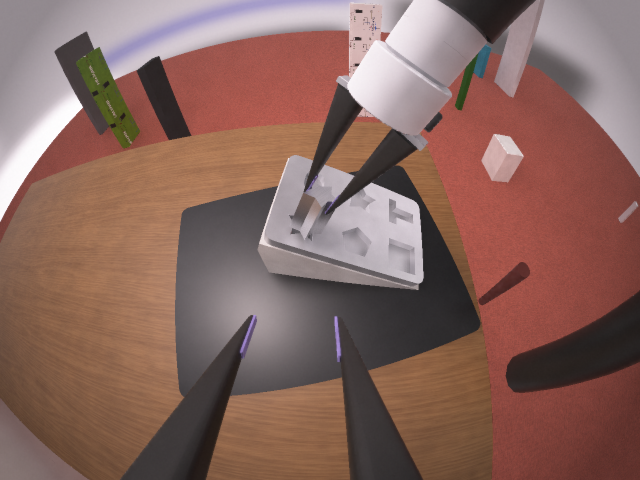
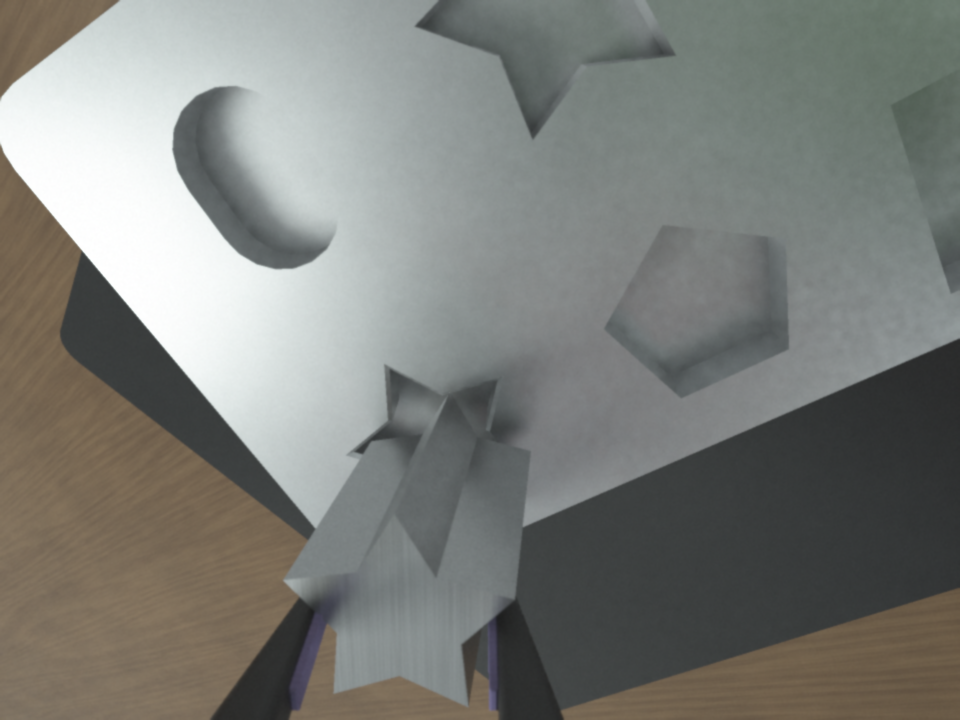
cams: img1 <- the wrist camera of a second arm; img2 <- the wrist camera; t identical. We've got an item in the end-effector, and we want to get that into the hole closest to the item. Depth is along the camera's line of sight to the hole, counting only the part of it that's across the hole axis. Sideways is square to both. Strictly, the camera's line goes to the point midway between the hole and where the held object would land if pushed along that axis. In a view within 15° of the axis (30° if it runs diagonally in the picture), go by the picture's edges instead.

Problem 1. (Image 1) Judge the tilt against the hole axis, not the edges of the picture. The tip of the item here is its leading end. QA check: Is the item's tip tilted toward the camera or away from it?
The tip is tilted 8° toward the camera.
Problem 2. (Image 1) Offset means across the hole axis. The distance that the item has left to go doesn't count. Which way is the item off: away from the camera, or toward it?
toward
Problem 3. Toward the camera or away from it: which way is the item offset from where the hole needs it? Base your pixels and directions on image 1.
Toward
